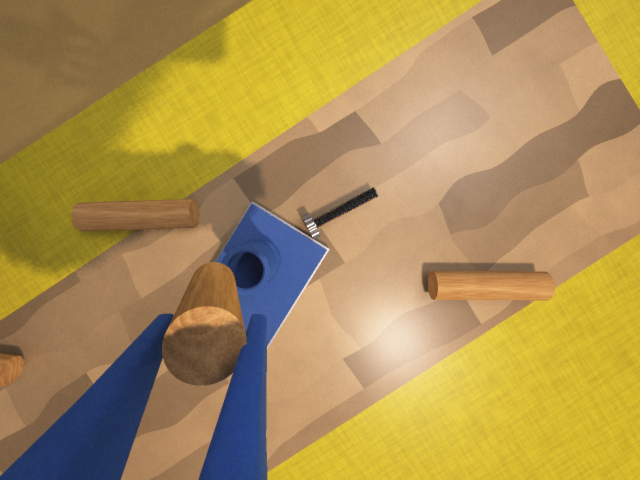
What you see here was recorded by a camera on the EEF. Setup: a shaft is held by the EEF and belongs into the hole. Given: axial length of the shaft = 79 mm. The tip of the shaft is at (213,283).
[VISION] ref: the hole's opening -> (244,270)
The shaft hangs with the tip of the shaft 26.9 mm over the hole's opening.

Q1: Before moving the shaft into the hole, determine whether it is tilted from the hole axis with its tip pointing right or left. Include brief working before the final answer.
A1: Tip at (213,283)
50 mm back along its center line: (209,312)
If it were straight, that would be at (168,310)
The difference has a component of 39.2 px right
At about 3.02 px/mm, that's 39.2 / 3.02 = 13.0 mm
Its back end leans asin(13.0 / 50) = 15° that way, so its tip points left
Final answer: Left
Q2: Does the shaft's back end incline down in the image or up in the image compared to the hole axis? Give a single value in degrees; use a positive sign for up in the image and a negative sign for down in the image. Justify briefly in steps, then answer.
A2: Tip at (213,283)
50 mm back along its center line: (209,312)
If it were straight, that would be at (168,310)
The difference has a component of 4.0 px down in the image
At about 3.0 px/mm, that's 4.0 / 3.0 = 1.3 mm
Its back end leans asin(1.3 / 50) = 1° that way, so its tip points up in the image
Final answer: -1
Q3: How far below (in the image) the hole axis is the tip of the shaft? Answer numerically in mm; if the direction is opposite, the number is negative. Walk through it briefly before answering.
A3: Tip at (213,283), hole at (244,270)
Gap along the axis ≈ 26.9 mm
Pushed straight in, it lands at (227,274)
Its miss has a component of 4.0 px down in the image
Scale that way ≈ 1.79 px/mm
Offset = 4.0 / 1.79 = 2.2 mm
Final answer: +2.2
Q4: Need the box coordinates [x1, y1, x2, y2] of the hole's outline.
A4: [226, 252, 263, 288]
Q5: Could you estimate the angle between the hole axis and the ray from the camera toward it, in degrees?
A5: 14°
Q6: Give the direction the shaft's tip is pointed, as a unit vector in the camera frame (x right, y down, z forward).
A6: [-0.26, -0.06, 0.96]
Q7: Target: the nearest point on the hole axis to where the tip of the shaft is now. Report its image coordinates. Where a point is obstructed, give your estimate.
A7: (233,278)
